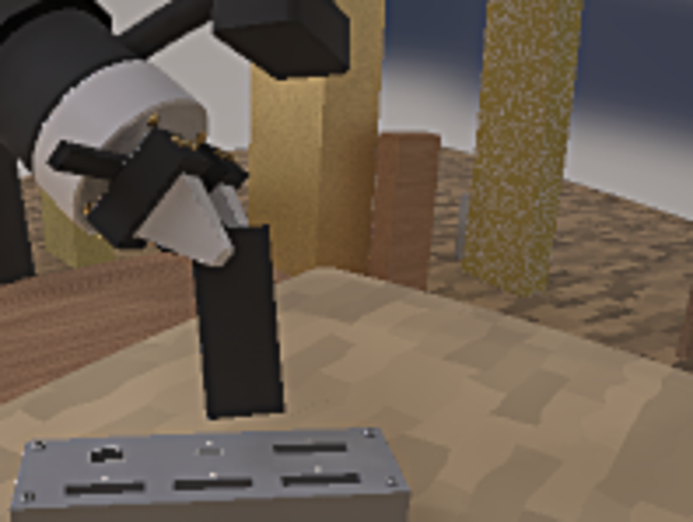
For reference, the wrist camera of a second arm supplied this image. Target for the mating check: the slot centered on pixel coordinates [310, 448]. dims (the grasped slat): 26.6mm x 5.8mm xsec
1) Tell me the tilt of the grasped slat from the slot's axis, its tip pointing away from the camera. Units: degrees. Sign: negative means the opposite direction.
-21
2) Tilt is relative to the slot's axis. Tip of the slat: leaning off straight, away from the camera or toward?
Toward
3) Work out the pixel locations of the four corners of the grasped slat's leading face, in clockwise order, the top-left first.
(206, 418), (282, 411), (285, 412), (207, 420)
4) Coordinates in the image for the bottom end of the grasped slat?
(245, 415)
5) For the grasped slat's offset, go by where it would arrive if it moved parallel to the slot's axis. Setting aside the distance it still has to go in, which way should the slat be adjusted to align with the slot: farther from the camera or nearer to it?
Farther
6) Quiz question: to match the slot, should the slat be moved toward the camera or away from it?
Away from it
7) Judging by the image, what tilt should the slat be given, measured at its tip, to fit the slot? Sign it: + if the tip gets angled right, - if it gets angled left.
-7°
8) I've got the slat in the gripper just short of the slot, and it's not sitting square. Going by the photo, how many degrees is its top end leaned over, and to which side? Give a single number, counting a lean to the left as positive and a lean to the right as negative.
7°
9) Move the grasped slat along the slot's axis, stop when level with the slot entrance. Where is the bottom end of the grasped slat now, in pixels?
(244, 458)
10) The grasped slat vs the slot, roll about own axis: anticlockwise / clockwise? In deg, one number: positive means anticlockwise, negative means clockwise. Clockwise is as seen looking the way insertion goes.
+2
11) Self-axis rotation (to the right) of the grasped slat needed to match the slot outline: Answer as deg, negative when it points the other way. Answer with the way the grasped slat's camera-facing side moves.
-2
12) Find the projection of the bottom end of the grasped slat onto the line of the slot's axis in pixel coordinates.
(313, 406)
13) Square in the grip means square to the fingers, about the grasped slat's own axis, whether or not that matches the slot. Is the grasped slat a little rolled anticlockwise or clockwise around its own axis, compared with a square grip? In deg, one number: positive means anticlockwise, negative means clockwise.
+31
